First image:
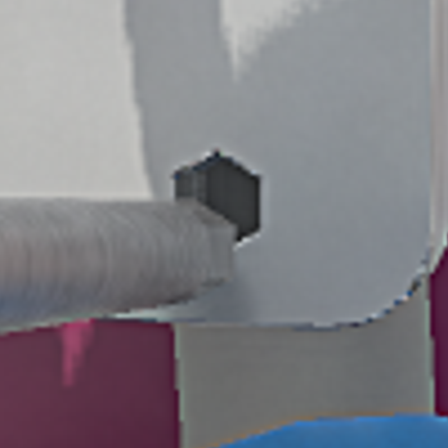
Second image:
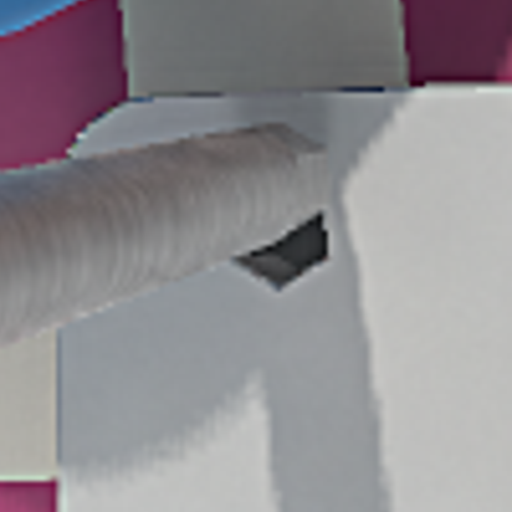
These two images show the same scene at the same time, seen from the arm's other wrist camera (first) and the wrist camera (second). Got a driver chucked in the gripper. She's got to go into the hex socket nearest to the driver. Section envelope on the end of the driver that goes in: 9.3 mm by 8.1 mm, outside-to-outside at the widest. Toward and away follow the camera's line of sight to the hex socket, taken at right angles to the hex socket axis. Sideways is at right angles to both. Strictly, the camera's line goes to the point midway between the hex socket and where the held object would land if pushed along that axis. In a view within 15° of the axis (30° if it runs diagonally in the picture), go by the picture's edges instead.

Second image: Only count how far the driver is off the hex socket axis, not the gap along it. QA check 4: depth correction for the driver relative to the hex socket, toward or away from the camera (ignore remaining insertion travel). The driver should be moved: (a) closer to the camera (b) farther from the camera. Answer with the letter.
b

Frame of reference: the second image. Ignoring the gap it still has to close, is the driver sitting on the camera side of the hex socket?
Yes

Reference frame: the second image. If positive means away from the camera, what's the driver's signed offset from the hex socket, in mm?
-1 mm

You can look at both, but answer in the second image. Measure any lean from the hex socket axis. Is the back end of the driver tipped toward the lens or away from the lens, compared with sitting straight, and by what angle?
Toward the lens, 2°

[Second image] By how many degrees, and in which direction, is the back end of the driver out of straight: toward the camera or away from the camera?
2°, toward the camera

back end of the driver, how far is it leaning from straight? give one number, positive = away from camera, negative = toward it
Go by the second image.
-2°

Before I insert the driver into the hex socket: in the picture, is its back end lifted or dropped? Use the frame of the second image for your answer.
Dropped

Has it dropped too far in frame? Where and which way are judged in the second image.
No
